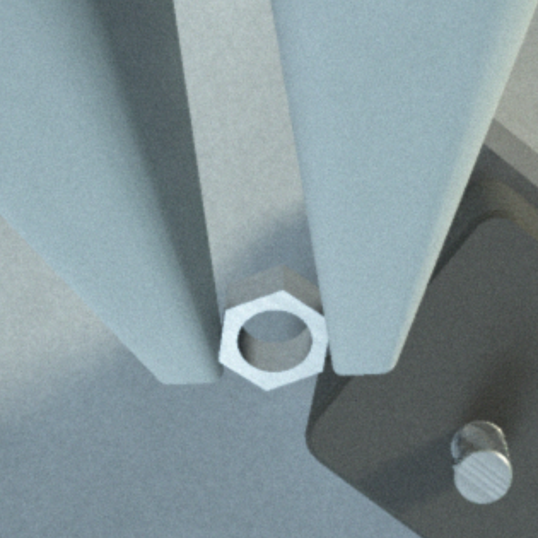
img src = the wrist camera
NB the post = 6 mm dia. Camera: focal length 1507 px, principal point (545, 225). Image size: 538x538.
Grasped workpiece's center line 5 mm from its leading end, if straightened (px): (270, 325)
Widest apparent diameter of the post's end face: 57 px
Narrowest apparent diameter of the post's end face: 54 px
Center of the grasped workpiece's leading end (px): (275, 312)
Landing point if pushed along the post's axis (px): (278, 303)
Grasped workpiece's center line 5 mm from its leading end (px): (274, 340)

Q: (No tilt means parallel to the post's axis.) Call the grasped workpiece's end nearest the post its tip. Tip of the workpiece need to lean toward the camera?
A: No

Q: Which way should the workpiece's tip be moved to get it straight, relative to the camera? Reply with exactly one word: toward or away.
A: away
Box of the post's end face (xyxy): [455, 449, 511, 504]
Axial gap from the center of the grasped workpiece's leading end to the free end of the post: 3.8 mm

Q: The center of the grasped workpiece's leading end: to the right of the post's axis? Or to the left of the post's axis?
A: Left

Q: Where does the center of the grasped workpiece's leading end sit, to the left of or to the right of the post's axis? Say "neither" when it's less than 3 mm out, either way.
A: Left

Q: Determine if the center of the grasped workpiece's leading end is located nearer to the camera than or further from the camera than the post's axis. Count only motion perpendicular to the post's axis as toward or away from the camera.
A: Nearer

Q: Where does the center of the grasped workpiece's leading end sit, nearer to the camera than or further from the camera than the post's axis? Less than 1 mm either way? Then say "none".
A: Nearer
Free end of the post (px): (483, 477)
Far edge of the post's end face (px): (481, 504)
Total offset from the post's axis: 27.2 mm
